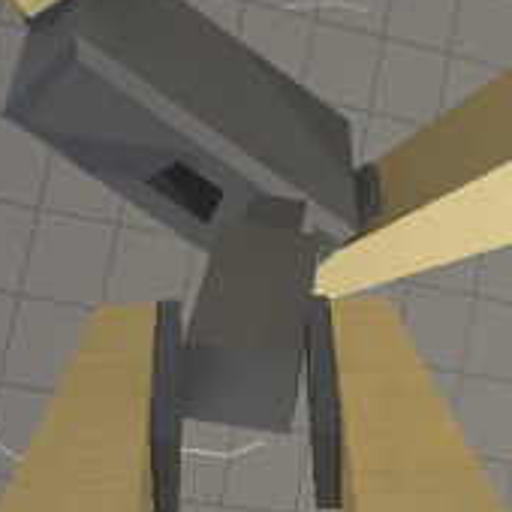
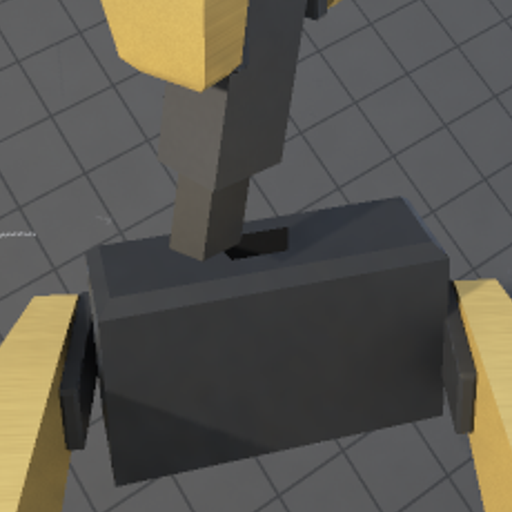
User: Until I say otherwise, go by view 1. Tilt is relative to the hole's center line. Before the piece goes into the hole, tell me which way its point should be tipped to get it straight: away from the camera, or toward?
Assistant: Toward
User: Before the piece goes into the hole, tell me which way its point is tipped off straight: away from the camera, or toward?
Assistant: Away
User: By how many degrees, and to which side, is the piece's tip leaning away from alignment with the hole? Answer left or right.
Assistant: 7 degrees, right
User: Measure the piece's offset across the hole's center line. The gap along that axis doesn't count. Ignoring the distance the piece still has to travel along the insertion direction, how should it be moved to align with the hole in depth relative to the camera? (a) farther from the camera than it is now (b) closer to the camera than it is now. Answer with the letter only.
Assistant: a
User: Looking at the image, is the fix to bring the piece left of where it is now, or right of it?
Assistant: The fix is to bring it left.
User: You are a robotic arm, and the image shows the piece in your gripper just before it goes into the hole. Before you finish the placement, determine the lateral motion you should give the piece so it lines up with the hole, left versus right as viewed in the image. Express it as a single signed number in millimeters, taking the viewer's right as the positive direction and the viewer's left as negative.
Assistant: -10 mm
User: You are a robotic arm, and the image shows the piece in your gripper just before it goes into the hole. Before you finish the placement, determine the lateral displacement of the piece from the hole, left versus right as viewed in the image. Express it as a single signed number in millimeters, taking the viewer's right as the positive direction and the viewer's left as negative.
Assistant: +10 mm
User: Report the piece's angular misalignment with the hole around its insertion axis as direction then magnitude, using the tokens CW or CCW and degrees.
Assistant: CCW 35
